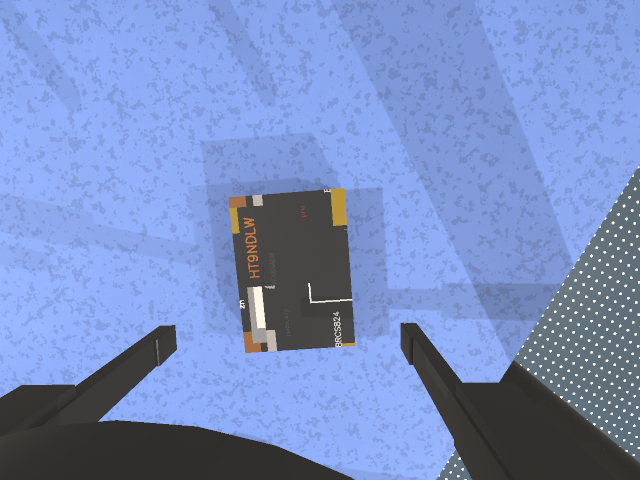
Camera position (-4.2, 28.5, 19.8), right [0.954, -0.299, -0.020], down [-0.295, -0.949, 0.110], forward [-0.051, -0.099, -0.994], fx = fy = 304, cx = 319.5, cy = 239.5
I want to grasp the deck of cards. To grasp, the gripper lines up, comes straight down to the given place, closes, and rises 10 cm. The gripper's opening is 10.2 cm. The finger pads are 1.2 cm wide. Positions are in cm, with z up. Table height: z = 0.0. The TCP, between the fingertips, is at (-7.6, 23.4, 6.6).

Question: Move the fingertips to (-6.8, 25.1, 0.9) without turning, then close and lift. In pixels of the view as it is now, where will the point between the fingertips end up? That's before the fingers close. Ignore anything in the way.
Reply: (302, 269)

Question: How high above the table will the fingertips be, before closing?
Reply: 0.9 cm

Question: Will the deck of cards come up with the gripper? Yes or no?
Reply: Yes

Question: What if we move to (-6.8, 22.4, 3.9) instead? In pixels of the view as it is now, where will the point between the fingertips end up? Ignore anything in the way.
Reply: (313, 328)

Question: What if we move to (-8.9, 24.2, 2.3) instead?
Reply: (271, 299)

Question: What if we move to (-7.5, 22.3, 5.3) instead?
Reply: (298, 344)

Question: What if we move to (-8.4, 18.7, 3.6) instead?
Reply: (305, 392)
